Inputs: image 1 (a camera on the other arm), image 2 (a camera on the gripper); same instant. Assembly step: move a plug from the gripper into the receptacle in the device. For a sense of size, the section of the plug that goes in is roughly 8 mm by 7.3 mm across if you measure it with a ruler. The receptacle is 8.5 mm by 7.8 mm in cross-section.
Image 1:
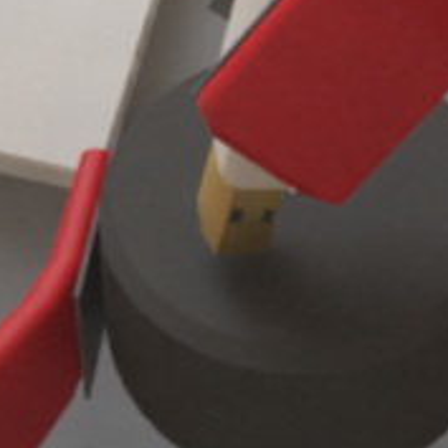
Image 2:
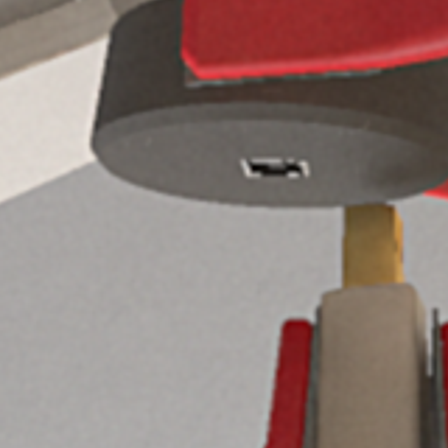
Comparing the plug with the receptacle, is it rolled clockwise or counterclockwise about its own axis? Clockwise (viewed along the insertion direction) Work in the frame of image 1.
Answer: counterclockwise
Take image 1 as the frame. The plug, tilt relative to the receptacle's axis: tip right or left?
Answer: left
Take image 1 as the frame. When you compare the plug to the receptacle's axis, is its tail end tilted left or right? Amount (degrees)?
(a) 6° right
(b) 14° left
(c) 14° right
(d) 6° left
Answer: c
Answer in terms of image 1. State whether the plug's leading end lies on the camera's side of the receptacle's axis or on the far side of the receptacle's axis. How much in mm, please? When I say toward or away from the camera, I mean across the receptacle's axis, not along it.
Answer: camera's side, 13.6 mm
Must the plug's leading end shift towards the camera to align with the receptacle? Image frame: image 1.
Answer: no
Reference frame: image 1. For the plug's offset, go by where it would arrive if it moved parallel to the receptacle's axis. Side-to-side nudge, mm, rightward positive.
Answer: 9.8 mm
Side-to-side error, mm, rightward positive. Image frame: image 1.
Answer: -9.8 mm
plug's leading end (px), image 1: (234, 227)
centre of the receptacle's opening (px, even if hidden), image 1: (316, 165)
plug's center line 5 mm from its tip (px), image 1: (245, 192)
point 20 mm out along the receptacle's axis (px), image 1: (318, 30)
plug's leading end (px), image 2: (374, 214)
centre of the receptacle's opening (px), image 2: (275, 168)
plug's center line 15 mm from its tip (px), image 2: (374, 323)
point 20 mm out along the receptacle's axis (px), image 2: (263, 328)
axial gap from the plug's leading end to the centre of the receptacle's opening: 4.0 mm
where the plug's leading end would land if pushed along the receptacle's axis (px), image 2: (374, 186)
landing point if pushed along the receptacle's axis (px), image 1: (235, 256)
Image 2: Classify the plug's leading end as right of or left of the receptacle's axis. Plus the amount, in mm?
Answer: right, 14.2 mm
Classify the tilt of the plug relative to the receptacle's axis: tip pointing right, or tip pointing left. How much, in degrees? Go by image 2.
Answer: left, 1°
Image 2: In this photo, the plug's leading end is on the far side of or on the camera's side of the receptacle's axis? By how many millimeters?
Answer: far side, 8.9 mm
